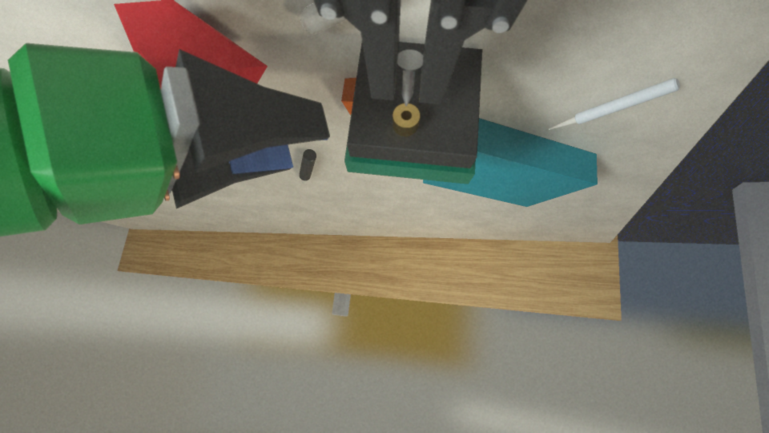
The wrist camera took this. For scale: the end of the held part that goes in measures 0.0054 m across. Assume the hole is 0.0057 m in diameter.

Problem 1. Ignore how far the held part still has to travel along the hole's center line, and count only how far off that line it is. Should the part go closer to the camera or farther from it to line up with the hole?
Farther
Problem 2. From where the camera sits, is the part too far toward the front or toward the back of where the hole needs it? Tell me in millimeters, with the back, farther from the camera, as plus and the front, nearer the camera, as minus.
-2.1 mm
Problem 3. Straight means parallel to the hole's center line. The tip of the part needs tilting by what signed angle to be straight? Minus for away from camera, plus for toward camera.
-12°
